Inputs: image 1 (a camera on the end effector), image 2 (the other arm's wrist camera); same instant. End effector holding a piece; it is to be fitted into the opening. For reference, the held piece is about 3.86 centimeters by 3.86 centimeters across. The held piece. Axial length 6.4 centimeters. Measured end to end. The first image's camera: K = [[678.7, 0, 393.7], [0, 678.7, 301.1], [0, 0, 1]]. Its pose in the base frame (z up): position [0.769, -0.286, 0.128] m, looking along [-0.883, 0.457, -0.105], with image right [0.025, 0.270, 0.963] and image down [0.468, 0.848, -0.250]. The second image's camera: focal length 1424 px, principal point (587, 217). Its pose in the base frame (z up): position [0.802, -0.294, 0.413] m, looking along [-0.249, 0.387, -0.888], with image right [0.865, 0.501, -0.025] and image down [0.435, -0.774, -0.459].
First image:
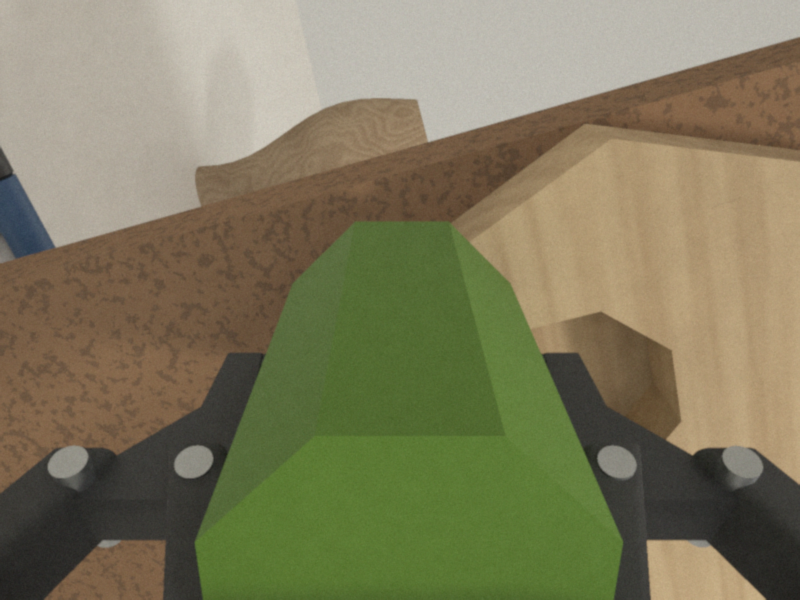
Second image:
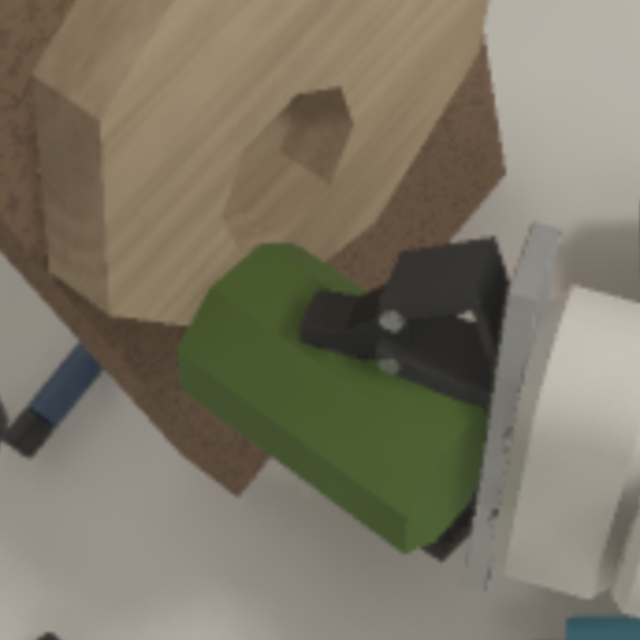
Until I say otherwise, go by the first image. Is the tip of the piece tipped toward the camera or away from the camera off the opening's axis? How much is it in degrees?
0°
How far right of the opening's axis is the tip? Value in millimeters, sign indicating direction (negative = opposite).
-27.0
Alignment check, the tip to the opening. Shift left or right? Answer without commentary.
Right
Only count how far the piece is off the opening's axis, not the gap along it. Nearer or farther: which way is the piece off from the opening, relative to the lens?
Nearer
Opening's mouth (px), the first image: (575, 410)
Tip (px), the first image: (401, 324)
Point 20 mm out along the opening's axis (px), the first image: (605, 474)
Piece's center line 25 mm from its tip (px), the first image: (403, 395)
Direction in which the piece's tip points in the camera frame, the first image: [0.00, -0.39, 0.92]
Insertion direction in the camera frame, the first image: [0.00, -0.39, 0.92]
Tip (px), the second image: (241, 316)
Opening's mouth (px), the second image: (290, 168)
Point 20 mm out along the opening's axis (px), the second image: (360, 215)
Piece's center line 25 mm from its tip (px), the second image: (324, 375)
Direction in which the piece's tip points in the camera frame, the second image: [-0.82, -0.50, 0.28]
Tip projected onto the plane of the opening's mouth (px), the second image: (237, 314)
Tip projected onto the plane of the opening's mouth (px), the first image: (401, 321)
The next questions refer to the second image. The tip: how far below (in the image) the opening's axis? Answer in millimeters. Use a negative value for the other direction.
33.0
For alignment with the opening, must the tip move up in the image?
Yes
